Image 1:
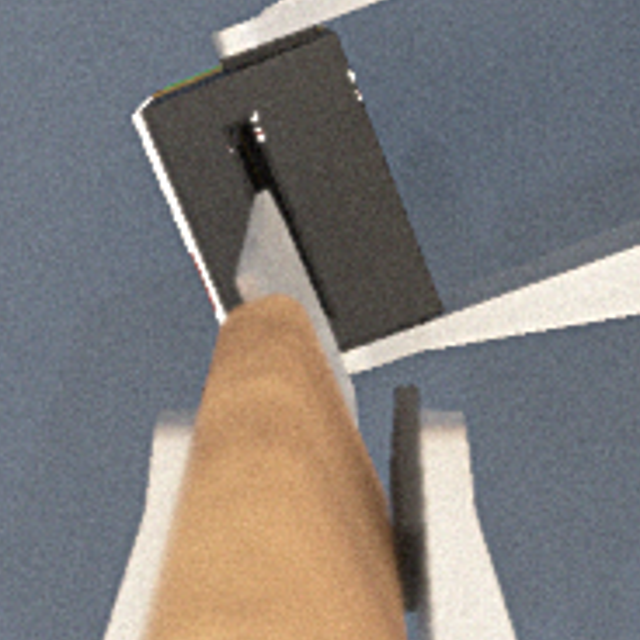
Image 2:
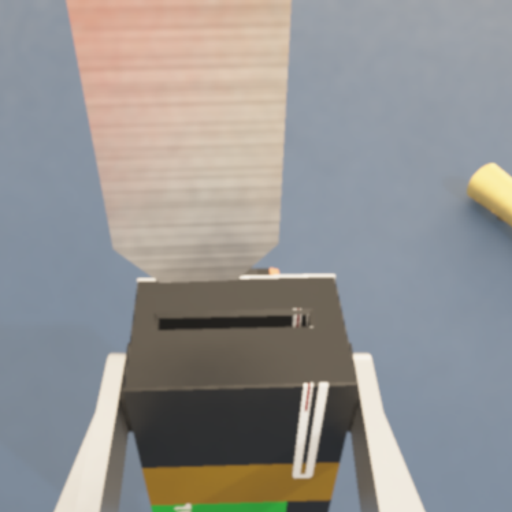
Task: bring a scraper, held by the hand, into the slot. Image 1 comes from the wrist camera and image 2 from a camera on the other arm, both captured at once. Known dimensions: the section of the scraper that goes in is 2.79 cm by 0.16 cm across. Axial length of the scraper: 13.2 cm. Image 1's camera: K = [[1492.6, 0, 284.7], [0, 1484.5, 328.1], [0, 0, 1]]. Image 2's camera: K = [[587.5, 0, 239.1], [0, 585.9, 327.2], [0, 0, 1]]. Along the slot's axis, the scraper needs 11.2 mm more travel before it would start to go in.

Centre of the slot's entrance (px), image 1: x=281, y=226
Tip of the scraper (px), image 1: x=306, y=280
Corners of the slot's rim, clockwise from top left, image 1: x=228, y=130, x=251, y=121, x=331, y=319, x=309, y=327
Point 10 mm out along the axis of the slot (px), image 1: x=282, y=237
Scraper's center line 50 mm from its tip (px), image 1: x=304, y=384
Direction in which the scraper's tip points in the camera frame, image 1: [0.02, -0.23, 0.97]
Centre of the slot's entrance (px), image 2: x=234, y=319
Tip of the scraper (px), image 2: x=198, y=279
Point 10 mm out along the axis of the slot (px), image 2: x=233, y=281
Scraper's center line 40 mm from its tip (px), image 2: x=183, y=46
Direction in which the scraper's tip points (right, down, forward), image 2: [0.00, 0.72, 0.70]
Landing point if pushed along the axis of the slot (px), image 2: x=201, y=323
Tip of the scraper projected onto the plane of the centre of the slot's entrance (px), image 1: x=303, y=265

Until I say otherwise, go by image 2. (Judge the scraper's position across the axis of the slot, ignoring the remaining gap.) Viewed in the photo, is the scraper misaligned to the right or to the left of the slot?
Left

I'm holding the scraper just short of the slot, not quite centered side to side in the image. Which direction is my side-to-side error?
Leftward.

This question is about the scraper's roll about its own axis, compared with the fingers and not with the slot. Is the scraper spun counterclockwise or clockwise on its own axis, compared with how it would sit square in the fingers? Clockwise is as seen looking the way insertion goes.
Counterclockwise

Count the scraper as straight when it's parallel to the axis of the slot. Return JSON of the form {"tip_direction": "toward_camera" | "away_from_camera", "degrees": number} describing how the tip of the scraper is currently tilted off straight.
{"tip_direction": "toward_camera", "degrees": 2}

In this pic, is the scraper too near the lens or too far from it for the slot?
Too near

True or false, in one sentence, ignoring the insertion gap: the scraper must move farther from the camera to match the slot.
True, it must move farther from the camera.

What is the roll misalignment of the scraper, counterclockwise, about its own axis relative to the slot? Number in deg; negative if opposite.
1
